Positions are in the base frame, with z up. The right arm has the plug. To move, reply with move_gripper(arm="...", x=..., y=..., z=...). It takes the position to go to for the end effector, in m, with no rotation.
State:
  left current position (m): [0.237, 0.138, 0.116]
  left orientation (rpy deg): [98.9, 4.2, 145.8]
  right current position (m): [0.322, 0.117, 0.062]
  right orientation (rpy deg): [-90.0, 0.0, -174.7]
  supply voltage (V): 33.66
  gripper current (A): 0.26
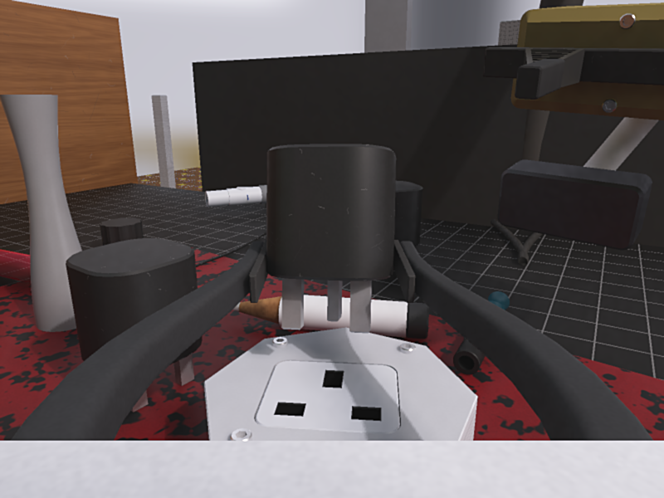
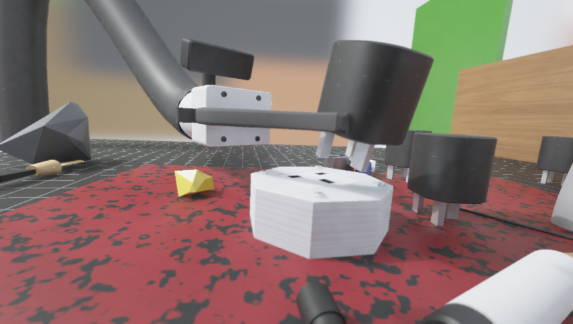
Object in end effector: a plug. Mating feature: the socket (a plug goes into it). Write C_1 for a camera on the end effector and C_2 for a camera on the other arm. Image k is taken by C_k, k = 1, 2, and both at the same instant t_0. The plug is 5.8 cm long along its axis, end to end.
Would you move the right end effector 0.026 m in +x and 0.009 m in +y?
move_gripper(arm="right", x=0.348, y=0.126, z=0.062)
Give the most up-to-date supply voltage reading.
33.66 V
